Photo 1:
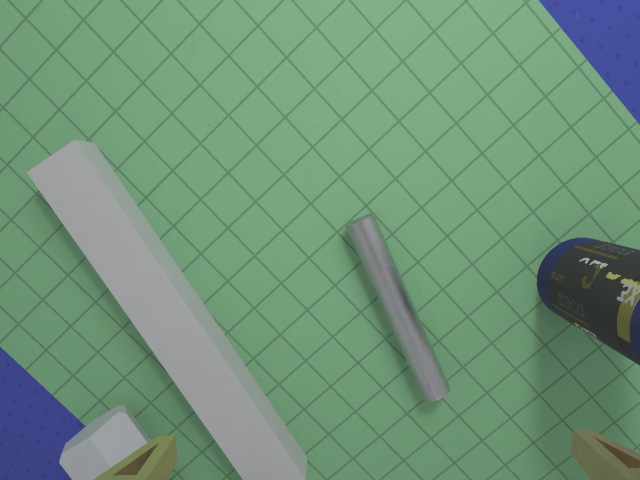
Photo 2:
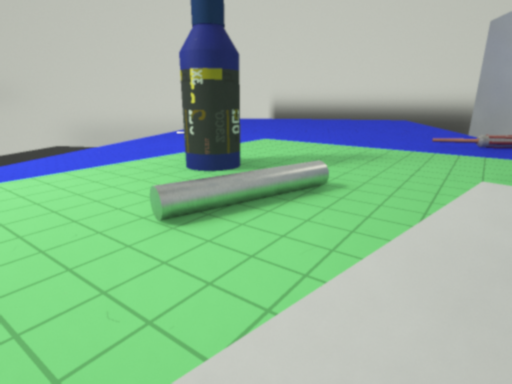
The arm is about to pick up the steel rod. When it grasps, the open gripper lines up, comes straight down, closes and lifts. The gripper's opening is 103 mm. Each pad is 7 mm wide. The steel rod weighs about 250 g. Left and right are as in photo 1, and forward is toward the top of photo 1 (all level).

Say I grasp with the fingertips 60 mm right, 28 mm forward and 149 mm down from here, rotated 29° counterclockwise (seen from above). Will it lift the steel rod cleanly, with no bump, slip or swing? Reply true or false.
false
